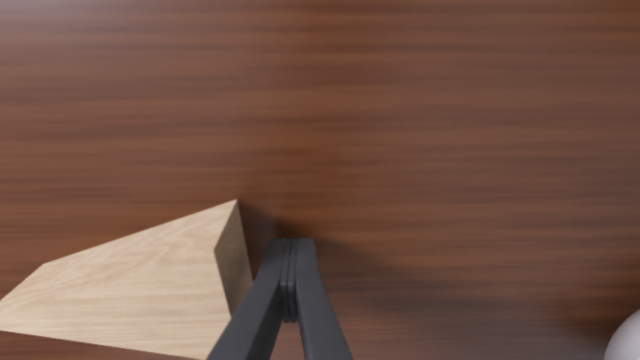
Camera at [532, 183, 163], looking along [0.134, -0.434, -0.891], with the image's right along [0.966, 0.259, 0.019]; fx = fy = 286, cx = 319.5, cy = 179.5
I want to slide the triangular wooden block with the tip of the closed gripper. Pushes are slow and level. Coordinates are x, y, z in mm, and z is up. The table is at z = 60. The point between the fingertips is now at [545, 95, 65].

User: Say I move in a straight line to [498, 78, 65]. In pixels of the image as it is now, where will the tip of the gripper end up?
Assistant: [181, 265]

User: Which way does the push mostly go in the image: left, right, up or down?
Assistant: left

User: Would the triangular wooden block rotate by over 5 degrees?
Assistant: No

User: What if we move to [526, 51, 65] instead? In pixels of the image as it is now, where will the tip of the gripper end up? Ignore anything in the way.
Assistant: [238, 315]

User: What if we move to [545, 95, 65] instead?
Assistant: [293, 257]
